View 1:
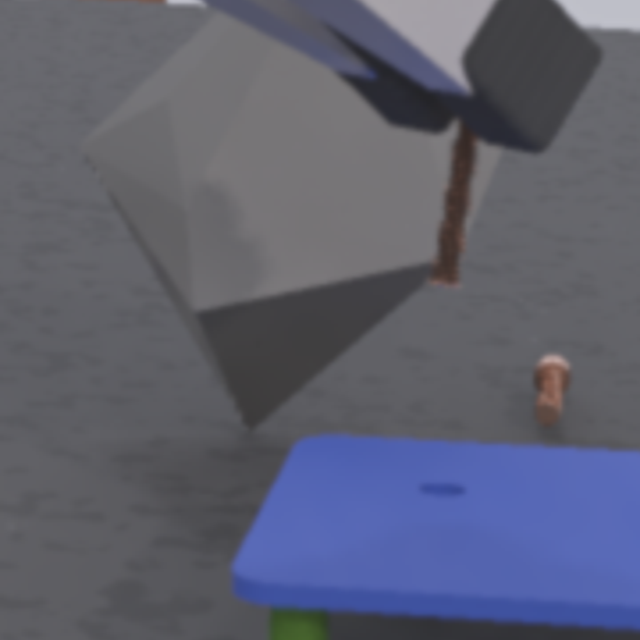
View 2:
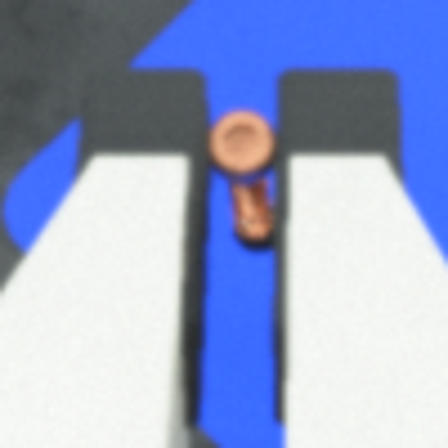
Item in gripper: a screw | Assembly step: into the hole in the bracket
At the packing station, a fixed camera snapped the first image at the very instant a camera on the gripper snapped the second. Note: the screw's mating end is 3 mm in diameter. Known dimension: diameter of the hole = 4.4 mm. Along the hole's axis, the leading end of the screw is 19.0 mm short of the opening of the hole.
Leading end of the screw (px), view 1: (443,285)
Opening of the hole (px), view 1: (442,489)
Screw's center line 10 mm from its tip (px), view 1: (461,173)
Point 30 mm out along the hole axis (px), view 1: (455,162)
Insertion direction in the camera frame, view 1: [-0.02, 0.96, 0.27]
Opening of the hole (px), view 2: (258,228)
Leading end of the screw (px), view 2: (253,218)
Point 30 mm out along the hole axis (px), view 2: (248,194)
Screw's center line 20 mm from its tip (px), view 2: (242,146)
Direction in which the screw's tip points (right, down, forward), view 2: [0.01, 0.26, 0.96]
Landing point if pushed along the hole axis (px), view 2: (258,238)
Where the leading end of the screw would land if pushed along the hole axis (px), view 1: (435,490)

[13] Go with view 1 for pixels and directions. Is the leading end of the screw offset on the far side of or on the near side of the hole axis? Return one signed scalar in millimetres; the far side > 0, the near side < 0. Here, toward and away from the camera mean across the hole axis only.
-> -0.6

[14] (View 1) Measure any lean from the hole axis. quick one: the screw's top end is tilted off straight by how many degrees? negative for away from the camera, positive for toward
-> -7°

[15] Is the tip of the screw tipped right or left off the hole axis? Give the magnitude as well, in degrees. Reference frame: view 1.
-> Left, 7 degrees

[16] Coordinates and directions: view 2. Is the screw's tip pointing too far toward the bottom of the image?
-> Yes

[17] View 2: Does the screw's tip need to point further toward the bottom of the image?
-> No
